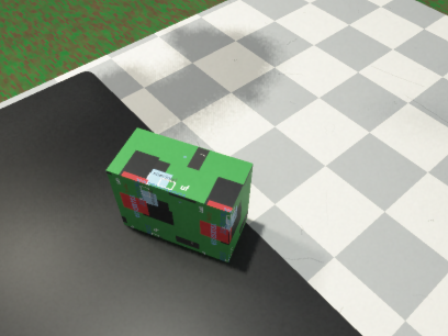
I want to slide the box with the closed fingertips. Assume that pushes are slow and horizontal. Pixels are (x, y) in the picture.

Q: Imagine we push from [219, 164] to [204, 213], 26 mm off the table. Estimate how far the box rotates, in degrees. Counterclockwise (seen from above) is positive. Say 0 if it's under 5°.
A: -39
